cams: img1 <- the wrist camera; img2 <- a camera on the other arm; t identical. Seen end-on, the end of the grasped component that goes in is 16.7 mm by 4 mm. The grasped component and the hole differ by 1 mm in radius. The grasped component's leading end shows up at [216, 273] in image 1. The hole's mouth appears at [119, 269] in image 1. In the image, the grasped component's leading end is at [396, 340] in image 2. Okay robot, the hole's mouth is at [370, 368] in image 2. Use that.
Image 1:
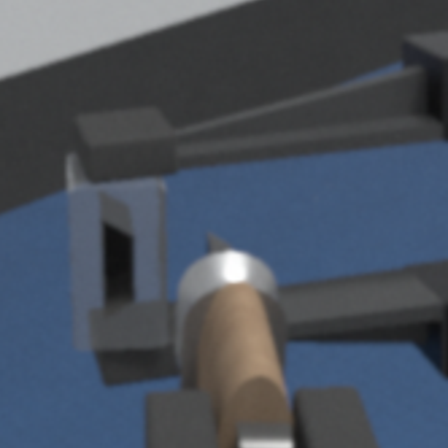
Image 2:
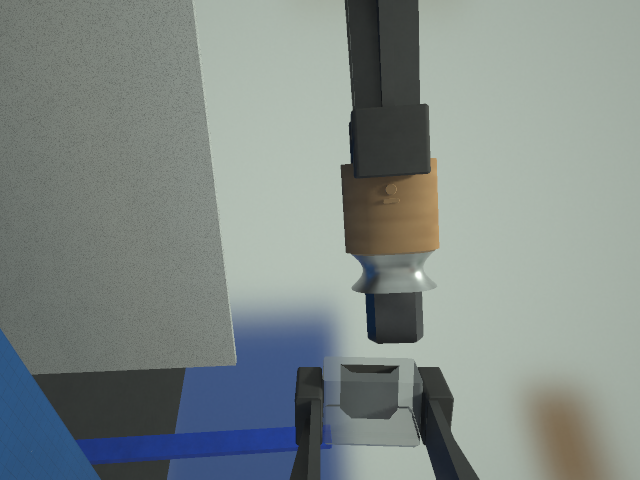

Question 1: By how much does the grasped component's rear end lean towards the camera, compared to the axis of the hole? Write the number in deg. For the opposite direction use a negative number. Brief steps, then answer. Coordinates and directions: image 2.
Tip at [396, 340]
30 mm back along its center line: [391, 240]
If it were straight, that would be at [399, 241]
The difference has a component of 0.5 px further from the camera
At about 0.59 px/mm, that's 0.5 / 0.59 = 0.8 mm
Its rear end leans asin(0.8 / 30) = 2° that way, so its tip points nearer to the camera
=> -2
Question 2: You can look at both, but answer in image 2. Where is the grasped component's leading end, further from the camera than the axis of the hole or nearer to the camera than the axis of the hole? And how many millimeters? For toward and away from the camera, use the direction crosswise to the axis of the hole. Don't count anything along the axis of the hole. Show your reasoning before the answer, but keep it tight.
Image 2: tip at [396, 340], hole at [370, 368]
Image 1: tip at [216, 273], hole at [119, 269]
Let g be the gap along the axis, d the offset away from image 2's camera, and s the offset to the right in image 2
s ≈ 7.7 mm
In image 2 it looks 8.4 mm out along the axis: 0.9 g + 0.44 d - 0.01 s = 8.4
In image 1 it looks 16.6 mm across the axis (right is positive): -0.98 d + 0.2 s = 16.6
Solving: g = 16.9 mm, d = -15.4 mm
=> Nearer, 15.4 mm
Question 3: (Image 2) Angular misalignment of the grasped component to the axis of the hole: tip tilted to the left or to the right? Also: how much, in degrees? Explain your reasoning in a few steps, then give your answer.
Tip at [396, 340]
30 mm back along its center line: [391, 240]
If it were straight, that would be at [399, 241]
The difference has a component of 8.1 px to the left
At about 3.55 px/mm, that's 8.1 / 3.55 = 2.3 mm
Its rear end leans asin(2.3 / 30) = 4° that way, so its tip points to the right
=> Right, 4°
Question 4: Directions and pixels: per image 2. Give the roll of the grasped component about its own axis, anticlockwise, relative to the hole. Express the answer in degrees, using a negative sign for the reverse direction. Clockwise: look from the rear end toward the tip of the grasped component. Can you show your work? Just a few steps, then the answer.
Across its tip, its midline runs from [370, 341] to [422, 340]
Matched to the hole, that would run from [370, 342] to [422, 339]
So it's rolled about 2° clockwise
=> -2
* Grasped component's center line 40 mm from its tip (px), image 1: [243, 409]
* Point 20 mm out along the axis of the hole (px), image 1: [124, 316]
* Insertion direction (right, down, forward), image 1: [-0.05, -0.22, 0.97]
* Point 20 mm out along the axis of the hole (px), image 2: [372, 312]
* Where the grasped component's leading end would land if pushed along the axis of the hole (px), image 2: [394, 394]
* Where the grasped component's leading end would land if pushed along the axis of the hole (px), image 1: [204, 236]
